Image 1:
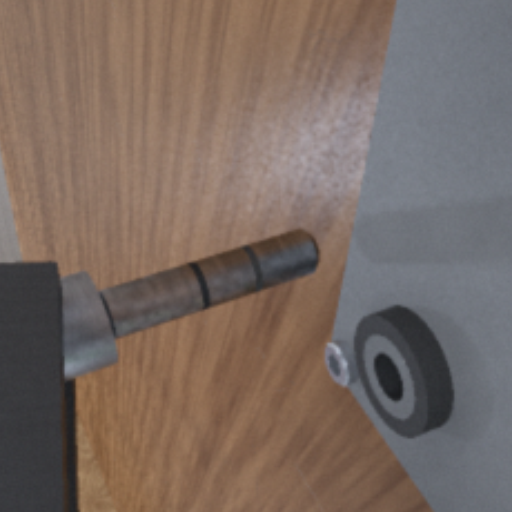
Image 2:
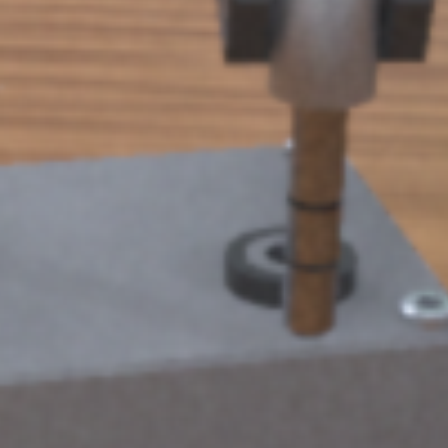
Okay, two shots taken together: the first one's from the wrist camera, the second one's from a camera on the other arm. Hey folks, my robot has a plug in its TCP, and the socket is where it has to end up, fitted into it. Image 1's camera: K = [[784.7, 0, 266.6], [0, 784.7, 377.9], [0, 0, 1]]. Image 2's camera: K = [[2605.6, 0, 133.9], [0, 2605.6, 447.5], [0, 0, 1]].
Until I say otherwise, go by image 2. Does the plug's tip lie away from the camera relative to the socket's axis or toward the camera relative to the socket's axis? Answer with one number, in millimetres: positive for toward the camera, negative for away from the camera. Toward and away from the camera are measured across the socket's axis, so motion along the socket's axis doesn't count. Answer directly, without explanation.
20.8
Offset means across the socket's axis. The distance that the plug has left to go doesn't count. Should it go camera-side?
No.
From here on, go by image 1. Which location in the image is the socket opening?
(388, 377)
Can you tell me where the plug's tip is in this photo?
(311, 249)
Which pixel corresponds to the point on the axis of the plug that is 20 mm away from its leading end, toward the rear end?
(175, 293)
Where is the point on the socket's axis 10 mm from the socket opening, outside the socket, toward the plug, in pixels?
(319, 404)
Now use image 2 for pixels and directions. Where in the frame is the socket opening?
(291, 254)
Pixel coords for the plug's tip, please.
(307, 330)
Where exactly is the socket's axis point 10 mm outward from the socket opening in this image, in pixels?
(295, 180)
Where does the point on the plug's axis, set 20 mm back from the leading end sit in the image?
(316, 172)
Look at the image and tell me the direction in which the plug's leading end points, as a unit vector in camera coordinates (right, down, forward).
[-0.02, 0.87, 0.49]
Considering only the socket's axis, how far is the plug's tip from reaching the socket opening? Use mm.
0.2 mm
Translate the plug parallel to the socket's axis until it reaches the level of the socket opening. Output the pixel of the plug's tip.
(307, 331)
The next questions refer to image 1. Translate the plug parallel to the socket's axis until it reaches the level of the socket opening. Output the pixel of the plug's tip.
(312, 249)
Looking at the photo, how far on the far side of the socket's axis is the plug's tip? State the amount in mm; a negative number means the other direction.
8.8
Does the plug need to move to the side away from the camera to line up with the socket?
No
